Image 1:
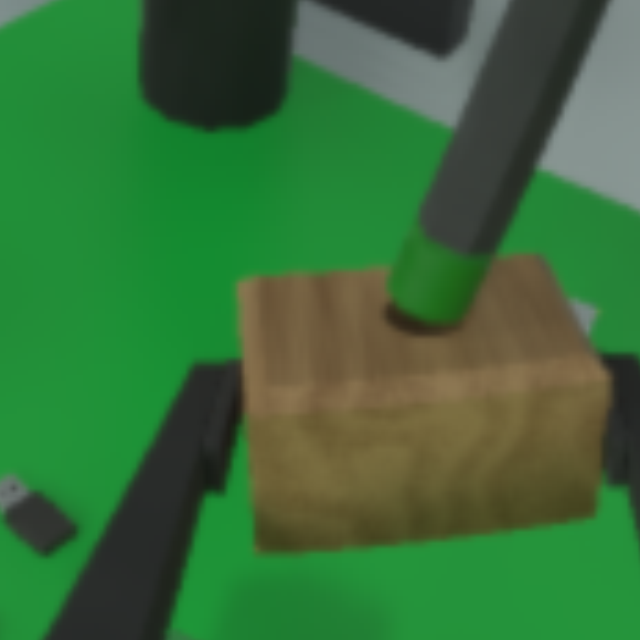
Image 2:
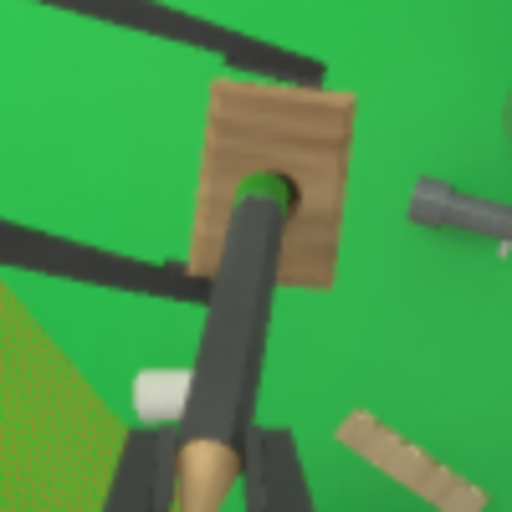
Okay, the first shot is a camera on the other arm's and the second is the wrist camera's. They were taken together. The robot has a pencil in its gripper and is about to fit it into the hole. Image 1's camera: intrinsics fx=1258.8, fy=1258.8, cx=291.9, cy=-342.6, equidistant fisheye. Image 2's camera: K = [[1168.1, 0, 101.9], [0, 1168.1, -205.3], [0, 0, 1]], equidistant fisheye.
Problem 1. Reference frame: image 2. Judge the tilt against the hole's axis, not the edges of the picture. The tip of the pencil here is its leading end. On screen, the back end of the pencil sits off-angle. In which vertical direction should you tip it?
Up
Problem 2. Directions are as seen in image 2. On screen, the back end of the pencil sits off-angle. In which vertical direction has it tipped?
Down
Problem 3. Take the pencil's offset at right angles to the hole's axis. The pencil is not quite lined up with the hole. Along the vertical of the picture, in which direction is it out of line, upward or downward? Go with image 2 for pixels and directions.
Upward
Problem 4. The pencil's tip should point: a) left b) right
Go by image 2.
a
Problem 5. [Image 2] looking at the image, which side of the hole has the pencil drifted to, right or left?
left
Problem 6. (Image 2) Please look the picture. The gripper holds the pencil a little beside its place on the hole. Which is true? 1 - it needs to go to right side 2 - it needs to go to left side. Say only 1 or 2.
1
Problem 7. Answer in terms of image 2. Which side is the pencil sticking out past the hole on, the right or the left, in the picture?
left
